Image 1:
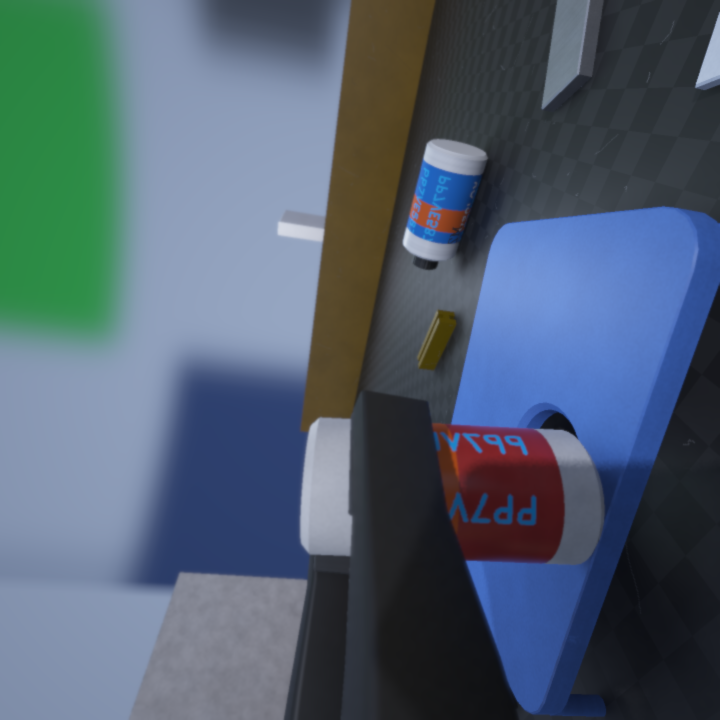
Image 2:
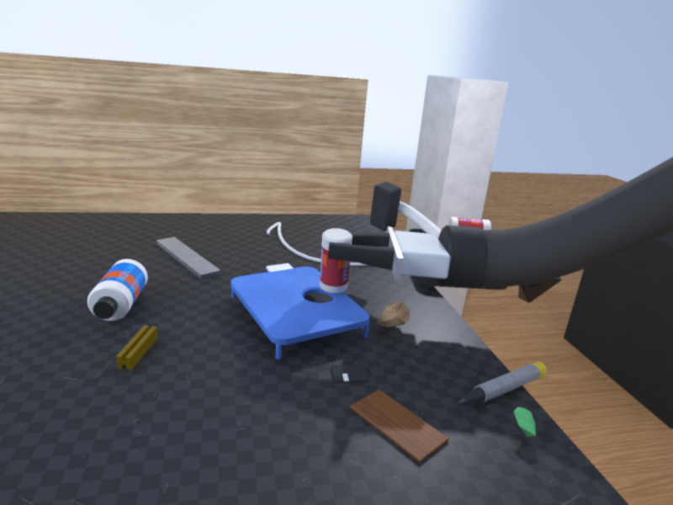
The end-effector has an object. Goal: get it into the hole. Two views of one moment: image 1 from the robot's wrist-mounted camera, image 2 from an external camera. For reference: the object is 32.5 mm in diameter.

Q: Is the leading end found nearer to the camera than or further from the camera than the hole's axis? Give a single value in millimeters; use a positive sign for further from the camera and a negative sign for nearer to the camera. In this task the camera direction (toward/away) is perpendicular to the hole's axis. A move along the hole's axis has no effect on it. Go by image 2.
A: 13.9

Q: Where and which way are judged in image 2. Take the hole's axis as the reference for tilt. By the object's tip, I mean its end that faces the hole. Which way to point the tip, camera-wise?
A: Toward the camera.
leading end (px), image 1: x=569, y=494
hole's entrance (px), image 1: x=541, y=466
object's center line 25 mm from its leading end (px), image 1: x=474, y=490
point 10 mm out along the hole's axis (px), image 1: x=511, y=463
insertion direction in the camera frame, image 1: [0.99, 0.12, 0.12]
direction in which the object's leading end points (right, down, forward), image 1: [1.00, 0.06, 0.04]
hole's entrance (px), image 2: x=318, y=294
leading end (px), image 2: x=333, y=286
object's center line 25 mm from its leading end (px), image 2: x=335, y=267
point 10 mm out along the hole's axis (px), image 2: x=319, y=286
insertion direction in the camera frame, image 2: [-0.07, 0.92, 0.38]
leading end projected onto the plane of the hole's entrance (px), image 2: x=333, y=290
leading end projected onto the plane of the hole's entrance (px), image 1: x=585, y=495

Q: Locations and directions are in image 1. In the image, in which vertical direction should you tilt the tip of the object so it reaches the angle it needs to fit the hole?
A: Down

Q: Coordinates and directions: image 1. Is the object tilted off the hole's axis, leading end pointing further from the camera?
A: no

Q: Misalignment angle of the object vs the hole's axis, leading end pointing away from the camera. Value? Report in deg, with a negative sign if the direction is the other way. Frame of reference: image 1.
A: -5.5
